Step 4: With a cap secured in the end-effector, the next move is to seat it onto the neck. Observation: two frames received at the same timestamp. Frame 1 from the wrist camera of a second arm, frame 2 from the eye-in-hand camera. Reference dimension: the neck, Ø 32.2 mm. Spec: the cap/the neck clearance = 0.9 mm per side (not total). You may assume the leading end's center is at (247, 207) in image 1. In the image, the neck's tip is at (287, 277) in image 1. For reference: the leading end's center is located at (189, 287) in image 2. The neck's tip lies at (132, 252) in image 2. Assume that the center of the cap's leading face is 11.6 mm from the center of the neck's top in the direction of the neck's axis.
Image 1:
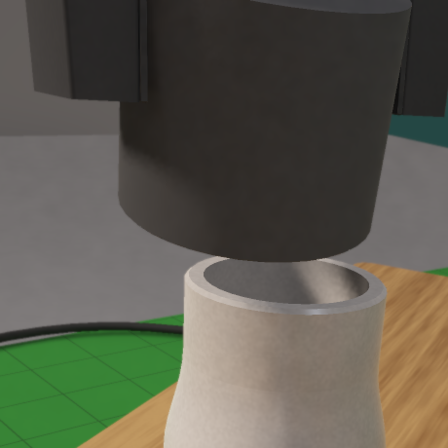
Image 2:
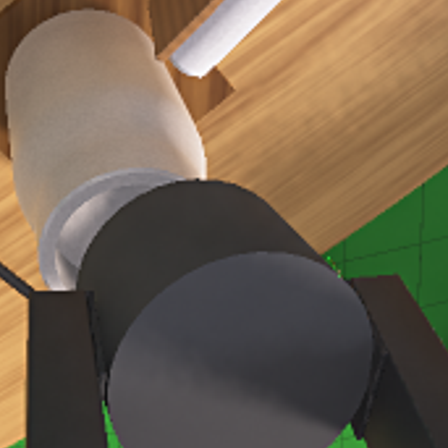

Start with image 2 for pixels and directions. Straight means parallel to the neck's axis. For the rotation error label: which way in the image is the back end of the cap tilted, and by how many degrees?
Right, 5.2°
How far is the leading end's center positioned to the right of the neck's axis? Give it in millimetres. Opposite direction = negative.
7.3
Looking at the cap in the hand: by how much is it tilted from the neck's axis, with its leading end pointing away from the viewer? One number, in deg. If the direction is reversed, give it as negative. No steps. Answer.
9.1
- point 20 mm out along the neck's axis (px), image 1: (295, 150)
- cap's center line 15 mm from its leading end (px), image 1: (258, 107)
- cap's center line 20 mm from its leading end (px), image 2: (221, 341)
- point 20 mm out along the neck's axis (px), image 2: (150, 320)
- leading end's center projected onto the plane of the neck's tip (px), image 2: (176, 250)
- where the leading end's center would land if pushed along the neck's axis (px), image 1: (244, 281)
